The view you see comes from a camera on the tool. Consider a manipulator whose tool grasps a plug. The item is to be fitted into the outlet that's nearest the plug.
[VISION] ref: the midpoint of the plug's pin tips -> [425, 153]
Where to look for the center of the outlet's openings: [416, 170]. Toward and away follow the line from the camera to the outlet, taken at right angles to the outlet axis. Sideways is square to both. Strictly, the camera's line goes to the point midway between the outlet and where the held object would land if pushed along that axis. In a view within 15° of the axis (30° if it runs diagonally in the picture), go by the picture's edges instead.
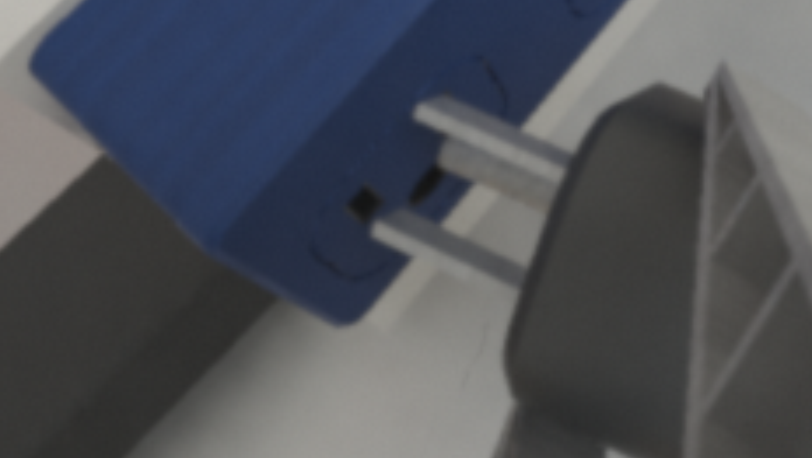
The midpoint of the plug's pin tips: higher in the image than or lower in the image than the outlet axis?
Higher
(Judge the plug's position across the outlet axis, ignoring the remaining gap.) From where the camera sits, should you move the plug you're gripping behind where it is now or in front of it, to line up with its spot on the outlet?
Behind
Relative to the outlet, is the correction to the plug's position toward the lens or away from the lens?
Away from the lens
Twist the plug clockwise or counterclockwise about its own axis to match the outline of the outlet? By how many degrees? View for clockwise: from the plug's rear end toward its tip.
Clockwise, 26°
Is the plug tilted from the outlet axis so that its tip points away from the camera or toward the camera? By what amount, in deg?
Toward, 2°
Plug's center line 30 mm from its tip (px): [675, 268]
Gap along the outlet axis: 2.9 mm
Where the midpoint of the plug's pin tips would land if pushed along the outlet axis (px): [406, 137]
